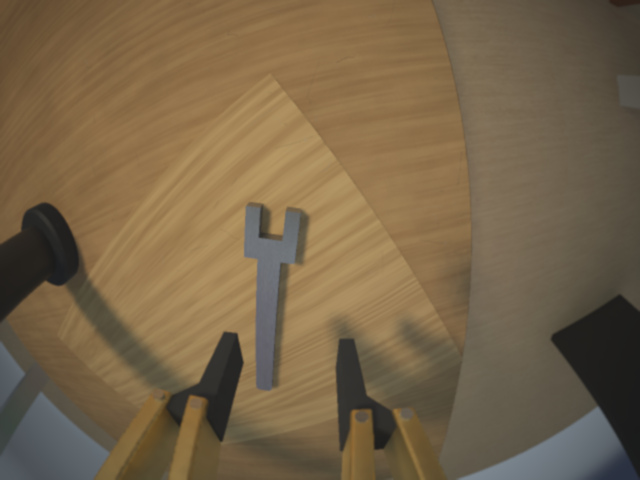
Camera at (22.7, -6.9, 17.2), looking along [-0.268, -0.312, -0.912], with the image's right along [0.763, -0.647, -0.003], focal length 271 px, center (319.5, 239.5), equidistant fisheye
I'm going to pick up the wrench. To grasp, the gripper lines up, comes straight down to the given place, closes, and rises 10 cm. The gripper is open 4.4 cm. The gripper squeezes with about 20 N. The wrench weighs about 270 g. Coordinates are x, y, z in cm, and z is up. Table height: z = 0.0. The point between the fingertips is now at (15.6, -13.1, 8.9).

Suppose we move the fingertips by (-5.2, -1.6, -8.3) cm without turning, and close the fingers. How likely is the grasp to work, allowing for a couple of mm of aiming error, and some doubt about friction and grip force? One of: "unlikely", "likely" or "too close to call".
likely

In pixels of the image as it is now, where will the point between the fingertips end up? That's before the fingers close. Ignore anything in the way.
(266, 313)

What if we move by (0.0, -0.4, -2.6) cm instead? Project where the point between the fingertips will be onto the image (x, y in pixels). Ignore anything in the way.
(298, 320)

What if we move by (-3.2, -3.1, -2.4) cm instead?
(290, 370)

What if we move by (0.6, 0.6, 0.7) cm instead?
(287, 351)

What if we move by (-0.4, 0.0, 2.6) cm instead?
(275, 404)

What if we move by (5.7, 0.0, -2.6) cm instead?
(384, 253)

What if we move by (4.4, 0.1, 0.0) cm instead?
(367, 302)

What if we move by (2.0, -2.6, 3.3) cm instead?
(365, 424)

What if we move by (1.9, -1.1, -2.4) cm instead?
(335, 313)
